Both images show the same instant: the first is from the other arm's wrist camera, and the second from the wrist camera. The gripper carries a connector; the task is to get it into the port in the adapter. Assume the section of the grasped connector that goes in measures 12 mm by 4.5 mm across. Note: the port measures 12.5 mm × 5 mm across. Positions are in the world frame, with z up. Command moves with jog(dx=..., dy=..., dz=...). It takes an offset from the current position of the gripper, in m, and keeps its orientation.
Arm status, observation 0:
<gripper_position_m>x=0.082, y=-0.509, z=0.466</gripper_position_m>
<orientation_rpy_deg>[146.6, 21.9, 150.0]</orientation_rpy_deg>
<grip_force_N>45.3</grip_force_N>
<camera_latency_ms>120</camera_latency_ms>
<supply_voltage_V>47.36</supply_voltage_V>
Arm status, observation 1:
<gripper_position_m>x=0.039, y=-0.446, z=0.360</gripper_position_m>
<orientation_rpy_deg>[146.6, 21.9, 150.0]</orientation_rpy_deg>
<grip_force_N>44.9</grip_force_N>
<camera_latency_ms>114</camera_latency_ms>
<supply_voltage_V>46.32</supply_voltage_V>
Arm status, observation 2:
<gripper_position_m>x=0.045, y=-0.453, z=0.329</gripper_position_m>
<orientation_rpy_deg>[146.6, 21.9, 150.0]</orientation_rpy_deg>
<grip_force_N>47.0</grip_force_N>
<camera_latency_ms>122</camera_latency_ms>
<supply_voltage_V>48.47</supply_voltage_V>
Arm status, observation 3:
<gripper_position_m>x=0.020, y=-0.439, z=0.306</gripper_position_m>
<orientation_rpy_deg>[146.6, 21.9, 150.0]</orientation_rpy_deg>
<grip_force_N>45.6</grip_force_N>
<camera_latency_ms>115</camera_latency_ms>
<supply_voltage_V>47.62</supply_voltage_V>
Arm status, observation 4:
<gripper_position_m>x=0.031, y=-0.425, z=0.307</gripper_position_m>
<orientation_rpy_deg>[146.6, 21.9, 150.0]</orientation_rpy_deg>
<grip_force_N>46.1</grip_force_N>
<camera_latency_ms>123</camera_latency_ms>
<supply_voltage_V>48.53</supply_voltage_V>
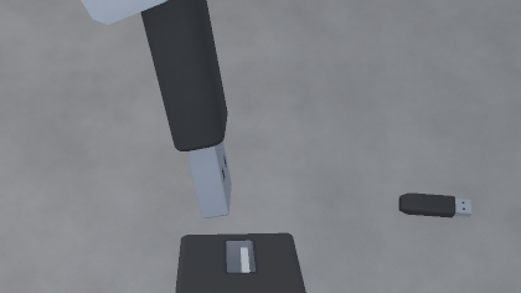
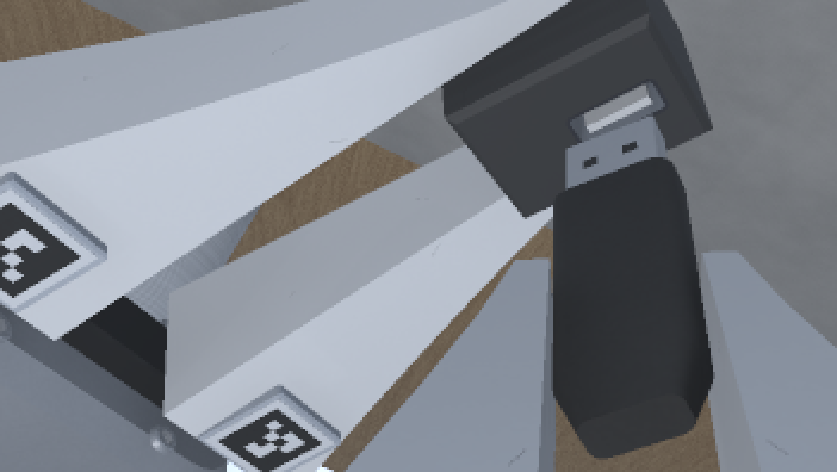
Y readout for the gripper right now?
-0.425

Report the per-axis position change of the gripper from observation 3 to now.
x=0.011, y=0.014, z=0.001
